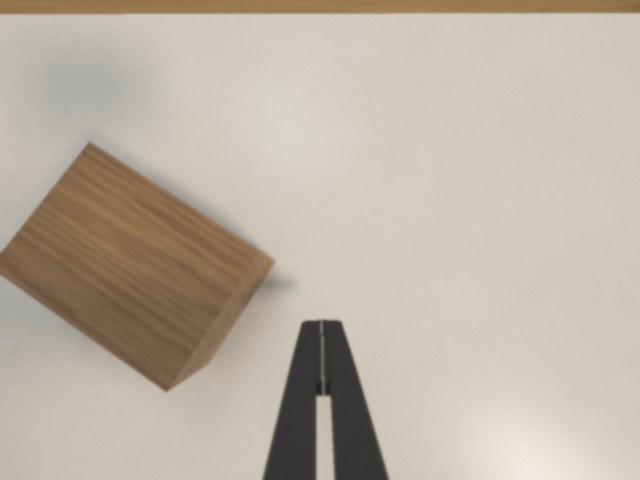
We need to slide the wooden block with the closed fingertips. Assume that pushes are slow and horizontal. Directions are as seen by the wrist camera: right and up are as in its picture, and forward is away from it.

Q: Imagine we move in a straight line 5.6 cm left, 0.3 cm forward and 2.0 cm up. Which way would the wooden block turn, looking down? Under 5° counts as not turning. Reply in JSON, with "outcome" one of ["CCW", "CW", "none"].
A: {"outcome": "none"}

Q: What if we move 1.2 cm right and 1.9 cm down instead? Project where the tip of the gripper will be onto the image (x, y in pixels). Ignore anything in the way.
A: (349, 369)

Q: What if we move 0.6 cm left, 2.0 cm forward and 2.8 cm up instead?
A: (308, 259)
